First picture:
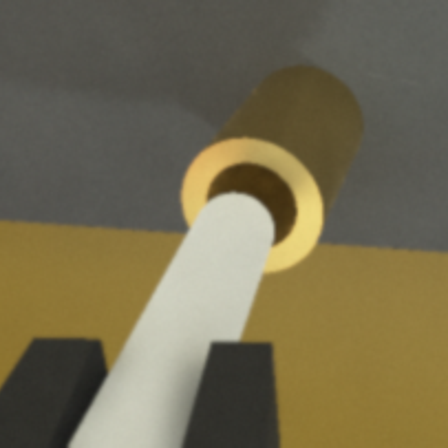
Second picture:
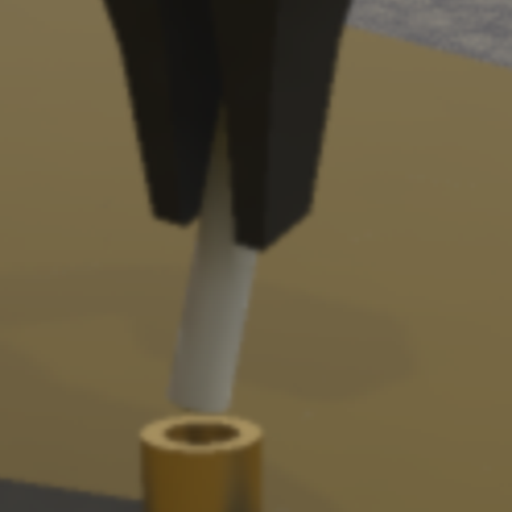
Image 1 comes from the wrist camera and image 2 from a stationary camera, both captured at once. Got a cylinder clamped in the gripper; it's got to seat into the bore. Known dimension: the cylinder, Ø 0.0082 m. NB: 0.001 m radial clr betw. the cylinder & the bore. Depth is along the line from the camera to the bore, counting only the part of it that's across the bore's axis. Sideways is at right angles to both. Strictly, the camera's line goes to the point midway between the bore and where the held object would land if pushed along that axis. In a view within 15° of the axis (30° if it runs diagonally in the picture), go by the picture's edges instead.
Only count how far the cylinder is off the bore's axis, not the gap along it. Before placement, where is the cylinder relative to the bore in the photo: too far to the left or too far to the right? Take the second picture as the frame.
It's too far to the left.
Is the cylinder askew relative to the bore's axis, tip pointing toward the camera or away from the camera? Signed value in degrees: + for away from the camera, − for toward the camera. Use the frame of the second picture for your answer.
-1
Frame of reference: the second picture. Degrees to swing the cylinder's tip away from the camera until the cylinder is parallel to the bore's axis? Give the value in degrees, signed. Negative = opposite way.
1
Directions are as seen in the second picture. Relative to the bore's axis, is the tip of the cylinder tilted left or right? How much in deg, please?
left, 11°
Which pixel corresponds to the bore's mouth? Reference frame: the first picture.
[251, 206]
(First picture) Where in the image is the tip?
[235, 229]
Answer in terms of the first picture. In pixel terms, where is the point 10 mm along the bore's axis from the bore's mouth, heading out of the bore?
[216, 261]
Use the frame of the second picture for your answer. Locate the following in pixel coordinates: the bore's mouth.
[201, 433]
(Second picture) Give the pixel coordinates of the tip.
[196, 405]
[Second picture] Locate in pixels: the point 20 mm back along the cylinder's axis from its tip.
[223, 259]
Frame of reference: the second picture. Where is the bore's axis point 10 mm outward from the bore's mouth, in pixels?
[201, 359]
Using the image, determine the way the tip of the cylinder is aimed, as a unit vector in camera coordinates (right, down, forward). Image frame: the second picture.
[-0.19, 0.96, 0.18]
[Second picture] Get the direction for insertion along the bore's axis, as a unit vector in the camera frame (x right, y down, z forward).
[-0.01, 0.98, 0.21]
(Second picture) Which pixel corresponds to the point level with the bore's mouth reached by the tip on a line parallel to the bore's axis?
[196, 433]
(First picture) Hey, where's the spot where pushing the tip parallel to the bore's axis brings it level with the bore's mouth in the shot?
[247, 209]
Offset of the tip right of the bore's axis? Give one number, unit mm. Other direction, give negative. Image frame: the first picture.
0
